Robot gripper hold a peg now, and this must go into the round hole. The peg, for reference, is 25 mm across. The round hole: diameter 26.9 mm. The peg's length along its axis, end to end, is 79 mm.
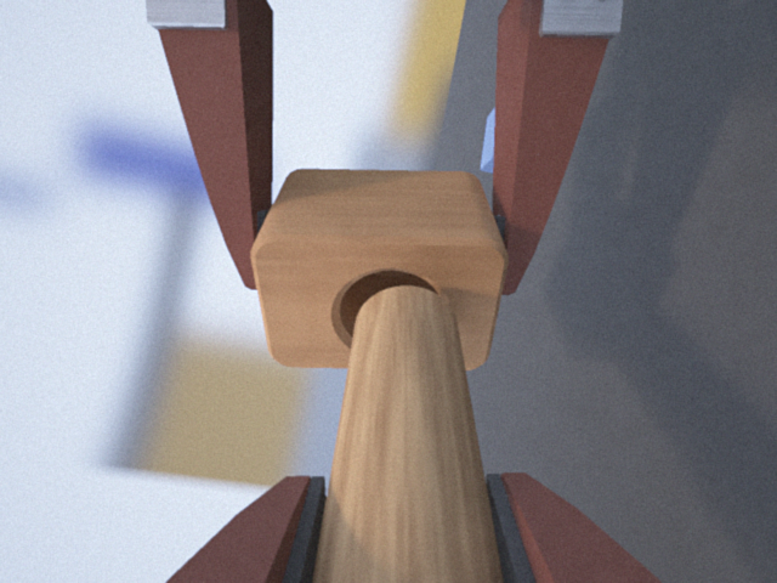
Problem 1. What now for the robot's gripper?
Swing the peg's back end 6 degrees away from the camera, pivoting on its leading end. Shift the peg 3.6 mm left and 0.9 mm away from the camera. Then guide it straight in.
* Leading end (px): [406, 330]
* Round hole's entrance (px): [391, 318]
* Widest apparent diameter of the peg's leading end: 102 px
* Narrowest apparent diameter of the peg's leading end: 84 px
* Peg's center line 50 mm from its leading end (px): [407, 521]
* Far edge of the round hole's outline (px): [392, 356]
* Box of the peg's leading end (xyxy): [355, 286, 457, 370]
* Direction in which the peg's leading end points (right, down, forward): [0.03, -0.50, 0.87]
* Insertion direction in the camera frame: [0.01, -0.59, 0.81]
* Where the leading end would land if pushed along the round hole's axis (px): [405, 315]
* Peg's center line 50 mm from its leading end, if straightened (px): [413, 541]
